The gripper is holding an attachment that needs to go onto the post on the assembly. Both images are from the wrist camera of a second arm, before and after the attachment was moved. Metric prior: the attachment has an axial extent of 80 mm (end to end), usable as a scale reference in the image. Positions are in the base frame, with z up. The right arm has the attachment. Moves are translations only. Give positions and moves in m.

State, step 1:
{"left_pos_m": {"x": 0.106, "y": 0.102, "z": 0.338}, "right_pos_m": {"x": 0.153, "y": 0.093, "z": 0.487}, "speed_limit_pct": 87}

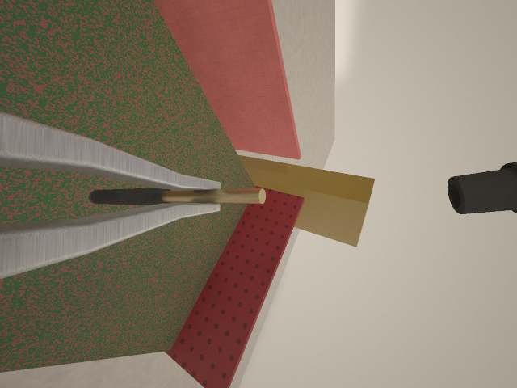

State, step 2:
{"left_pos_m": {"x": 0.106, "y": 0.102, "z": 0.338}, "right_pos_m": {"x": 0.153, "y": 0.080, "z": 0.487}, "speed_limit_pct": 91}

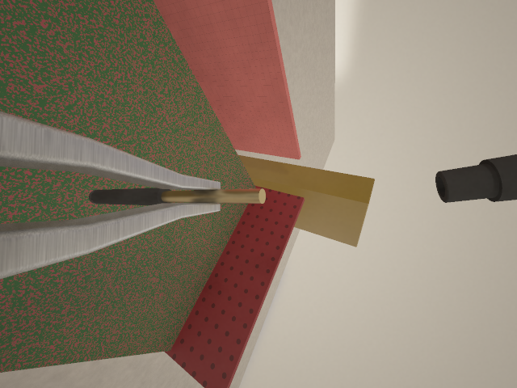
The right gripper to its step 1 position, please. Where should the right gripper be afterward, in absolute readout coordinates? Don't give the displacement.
{"x": 0.153, "y": 0.093, "z": 0.487}
